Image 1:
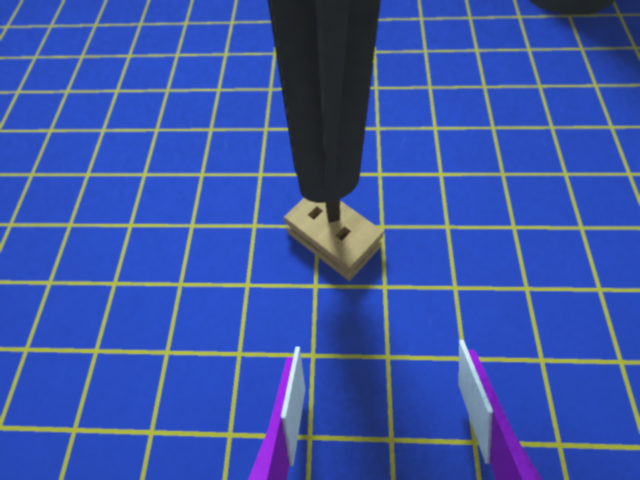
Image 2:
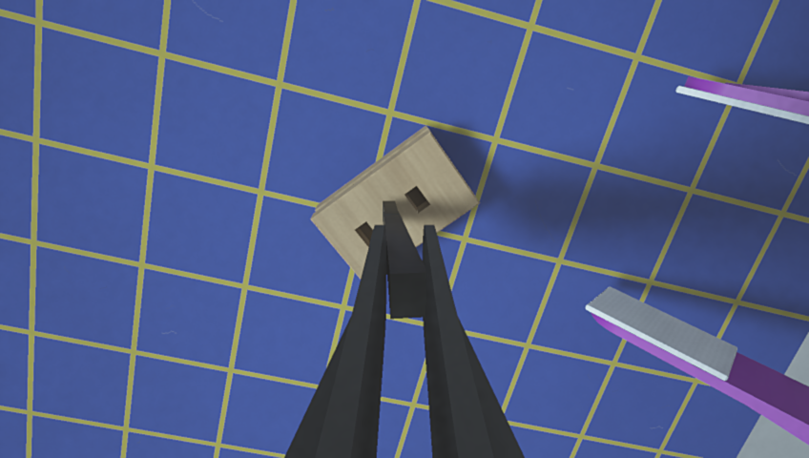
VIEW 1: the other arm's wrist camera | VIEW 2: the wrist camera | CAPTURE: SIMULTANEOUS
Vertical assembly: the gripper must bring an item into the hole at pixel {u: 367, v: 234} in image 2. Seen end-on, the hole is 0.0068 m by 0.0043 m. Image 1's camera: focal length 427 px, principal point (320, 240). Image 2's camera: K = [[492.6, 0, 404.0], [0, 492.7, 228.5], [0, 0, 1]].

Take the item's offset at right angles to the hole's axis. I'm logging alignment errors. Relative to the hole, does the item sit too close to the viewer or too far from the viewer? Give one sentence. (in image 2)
It sits too close to the viewer.
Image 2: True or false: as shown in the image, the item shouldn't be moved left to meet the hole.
False
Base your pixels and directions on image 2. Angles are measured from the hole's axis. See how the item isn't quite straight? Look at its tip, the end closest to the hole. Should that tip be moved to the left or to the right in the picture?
Right
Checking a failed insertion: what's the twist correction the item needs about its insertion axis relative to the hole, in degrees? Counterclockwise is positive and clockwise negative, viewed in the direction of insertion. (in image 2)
36°
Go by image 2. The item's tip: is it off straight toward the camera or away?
Toward, by 2°.
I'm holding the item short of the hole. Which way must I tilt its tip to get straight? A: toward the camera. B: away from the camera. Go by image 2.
B
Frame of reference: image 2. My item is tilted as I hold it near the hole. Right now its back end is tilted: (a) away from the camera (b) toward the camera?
a
